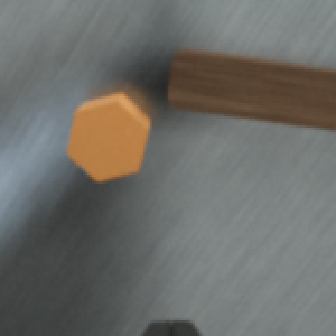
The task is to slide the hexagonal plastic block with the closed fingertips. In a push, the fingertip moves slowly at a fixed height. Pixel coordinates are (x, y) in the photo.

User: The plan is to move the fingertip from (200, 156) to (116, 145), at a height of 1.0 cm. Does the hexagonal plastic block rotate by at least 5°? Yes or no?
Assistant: Yes
